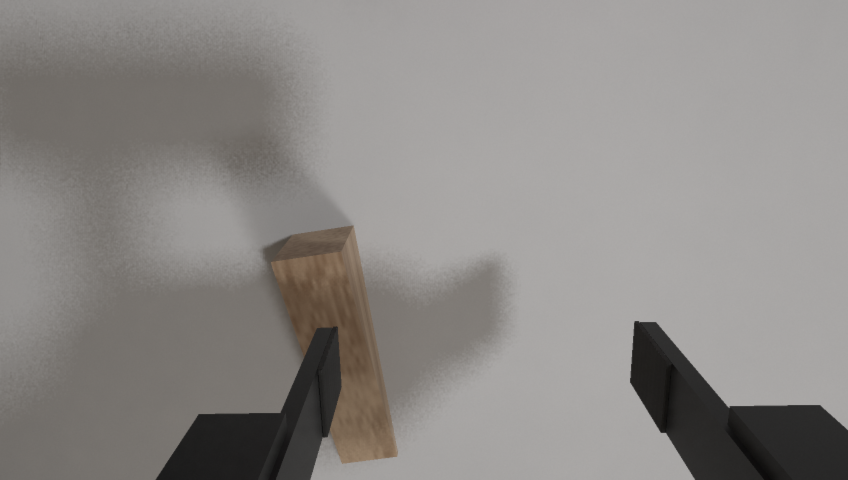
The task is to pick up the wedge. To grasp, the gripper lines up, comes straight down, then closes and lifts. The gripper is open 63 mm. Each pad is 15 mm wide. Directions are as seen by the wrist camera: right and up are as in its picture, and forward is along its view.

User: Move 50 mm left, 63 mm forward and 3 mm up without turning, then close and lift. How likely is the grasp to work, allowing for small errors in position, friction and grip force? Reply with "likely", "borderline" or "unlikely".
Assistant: unlikely

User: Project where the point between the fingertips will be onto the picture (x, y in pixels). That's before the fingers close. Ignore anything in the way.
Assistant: (307, 308)

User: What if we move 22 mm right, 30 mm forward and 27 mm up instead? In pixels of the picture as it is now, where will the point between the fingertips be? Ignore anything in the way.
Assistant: (558, 231)

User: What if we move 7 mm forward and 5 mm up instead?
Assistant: (482, 324)
